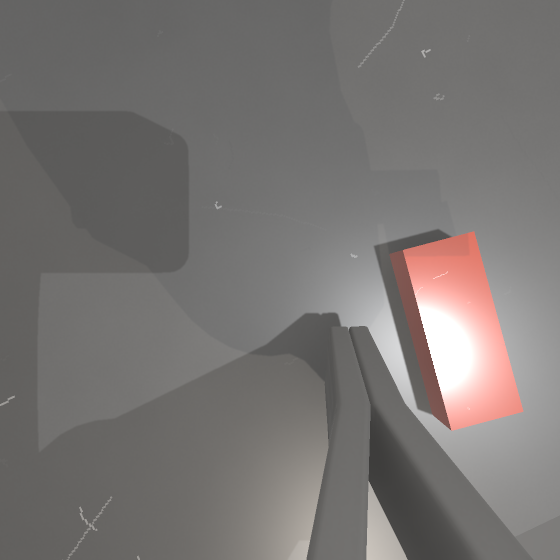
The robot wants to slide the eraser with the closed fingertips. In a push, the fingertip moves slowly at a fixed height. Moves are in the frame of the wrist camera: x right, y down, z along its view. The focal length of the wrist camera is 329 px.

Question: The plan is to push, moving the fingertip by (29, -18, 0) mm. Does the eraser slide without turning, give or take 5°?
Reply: No.

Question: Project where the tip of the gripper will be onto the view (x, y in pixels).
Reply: (441, 297)

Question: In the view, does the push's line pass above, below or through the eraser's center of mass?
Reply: Above it

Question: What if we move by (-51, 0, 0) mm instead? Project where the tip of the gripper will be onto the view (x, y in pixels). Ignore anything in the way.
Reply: (174, 358)

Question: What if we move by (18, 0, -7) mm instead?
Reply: (415, 364)

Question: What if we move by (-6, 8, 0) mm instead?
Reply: (324, 385)
